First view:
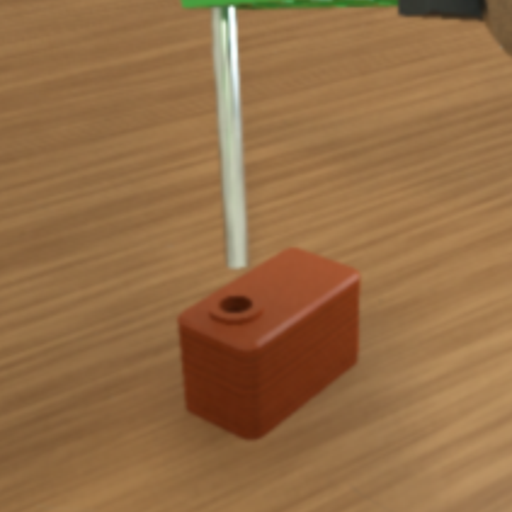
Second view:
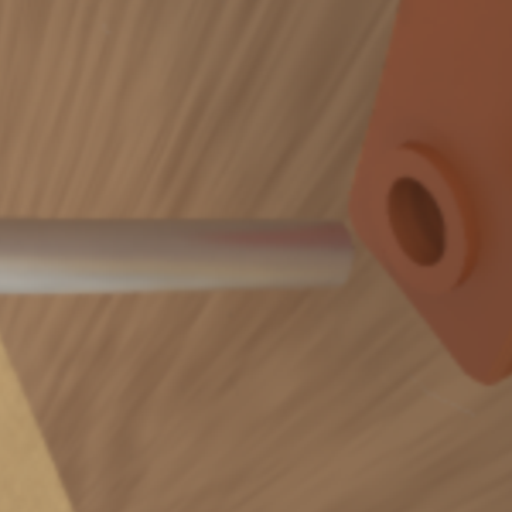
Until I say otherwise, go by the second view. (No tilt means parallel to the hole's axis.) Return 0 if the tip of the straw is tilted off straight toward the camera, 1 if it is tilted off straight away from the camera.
1
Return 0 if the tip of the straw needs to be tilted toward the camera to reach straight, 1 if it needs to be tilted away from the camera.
0
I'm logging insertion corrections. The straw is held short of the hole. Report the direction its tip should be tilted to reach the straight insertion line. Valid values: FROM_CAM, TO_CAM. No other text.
TO_CAM
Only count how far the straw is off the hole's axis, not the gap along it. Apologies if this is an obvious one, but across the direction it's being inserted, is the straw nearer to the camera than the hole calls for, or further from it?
nearer
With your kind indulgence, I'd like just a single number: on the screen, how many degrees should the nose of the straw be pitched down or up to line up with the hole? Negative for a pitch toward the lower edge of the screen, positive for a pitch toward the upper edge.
+18°
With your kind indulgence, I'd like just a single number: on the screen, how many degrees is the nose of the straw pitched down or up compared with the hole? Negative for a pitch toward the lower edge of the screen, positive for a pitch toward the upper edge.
-18°
